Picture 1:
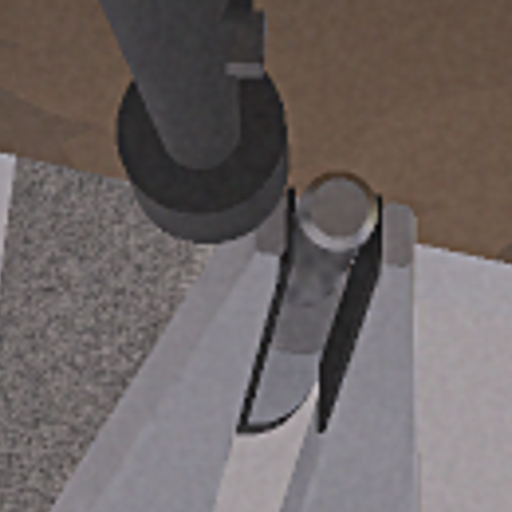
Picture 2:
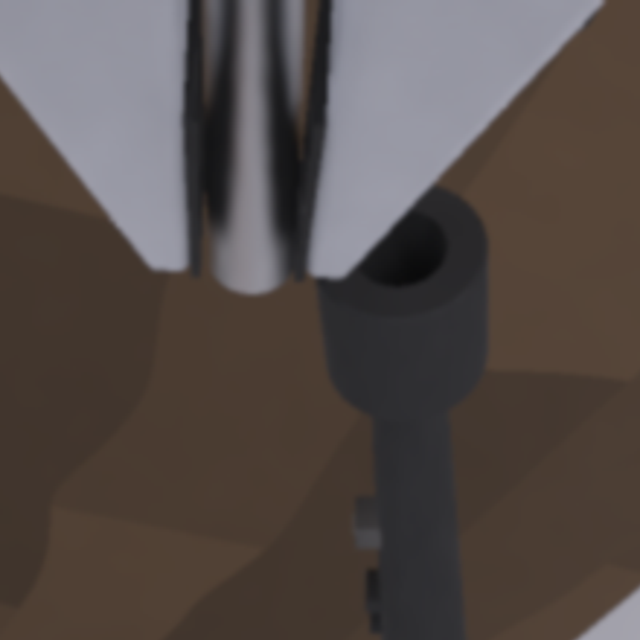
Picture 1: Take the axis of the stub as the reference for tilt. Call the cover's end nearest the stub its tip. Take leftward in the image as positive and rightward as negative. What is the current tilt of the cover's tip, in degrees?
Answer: -6°
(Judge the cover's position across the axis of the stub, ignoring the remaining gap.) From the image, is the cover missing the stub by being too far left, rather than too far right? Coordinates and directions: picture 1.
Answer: Yes
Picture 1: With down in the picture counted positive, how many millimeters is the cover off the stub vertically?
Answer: -3.0 mm
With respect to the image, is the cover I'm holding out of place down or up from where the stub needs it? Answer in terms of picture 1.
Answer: up
